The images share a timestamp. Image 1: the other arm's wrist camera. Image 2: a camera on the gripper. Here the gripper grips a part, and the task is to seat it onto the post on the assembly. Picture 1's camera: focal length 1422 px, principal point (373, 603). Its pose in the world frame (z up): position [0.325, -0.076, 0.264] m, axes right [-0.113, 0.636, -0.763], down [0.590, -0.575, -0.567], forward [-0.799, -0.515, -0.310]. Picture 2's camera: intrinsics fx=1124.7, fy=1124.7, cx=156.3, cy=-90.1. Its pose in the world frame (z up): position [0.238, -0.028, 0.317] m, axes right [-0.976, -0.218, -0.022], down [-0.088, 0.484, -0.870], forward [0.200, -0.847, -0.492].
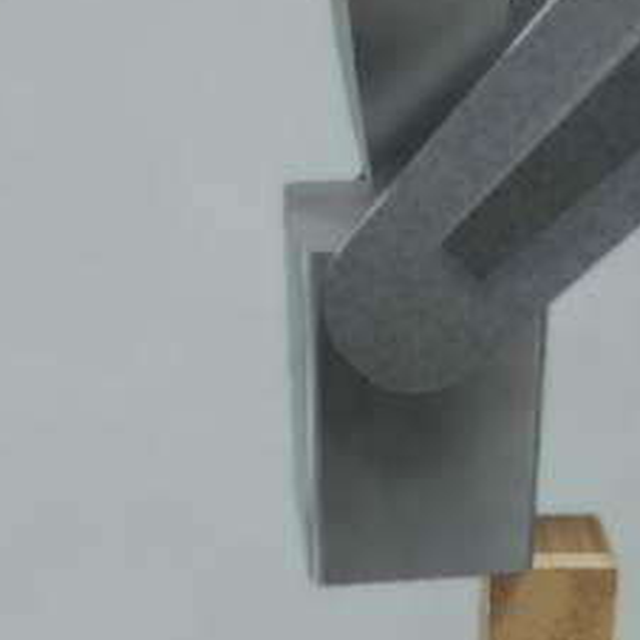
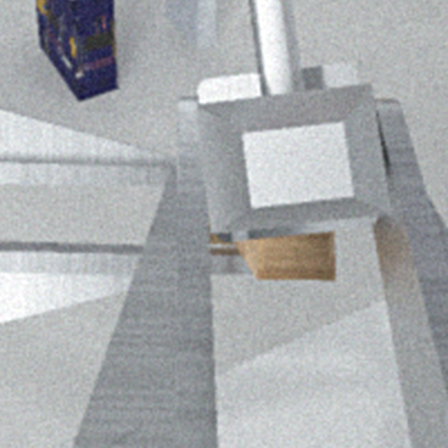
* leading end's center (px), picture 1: (407, 528)
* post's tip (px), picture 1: (548, 532)
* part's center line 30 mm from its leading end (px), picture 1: (411, 51)
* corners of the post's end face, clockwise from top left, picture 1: (493, 513), (592, 513), (606, 553), (501, 553)
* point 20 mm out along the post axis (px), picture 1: (566, 232)
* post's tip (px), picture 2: (296, 240)
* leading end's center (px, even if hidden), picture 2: (283, 148)
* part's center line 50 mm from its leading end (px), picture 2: (293, 160)
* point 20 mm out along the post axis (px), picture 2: (324, 263)
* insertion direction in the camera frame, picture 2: [0.00, 0.19, 0.98]
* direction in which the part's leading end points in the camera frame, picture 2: [0.10, 0.19, 0.98]
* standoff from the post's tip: 0.9 mm
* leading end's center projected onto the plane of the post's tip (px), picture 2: (282, 147)
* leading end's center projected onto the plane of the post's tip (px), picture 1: (407, 541)
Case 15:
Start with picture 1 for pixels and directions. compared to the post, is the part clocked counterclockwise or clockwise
counterclockwise
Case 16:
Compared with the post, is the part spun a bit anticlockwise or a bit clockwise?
anticlockwise
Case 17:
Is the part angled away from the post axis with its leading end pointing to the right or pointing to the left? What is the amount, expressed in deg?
0°
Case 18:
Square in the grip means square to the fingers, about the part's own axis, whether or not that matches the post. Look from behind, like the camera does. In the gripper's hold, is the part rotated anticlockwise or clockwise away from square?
It's rotated anticlockwise by 7 degrees.
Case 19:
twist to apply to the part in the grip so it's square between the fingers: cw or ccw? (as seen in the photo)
cw
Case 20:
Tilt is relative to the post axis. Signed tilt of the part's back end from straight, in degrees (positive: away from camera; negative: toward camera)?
-6°
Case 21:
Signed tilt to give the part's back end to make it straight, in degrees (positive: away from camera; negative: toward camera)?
+6°
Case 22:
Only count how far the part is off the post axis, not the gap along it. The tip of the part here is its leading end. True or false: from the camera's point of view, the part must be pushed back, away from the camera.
True
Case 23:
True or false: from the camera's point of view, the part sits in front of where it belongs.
True
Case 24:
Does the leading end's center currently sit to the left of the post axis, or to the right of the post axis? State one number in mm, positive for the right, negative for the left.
-9.4
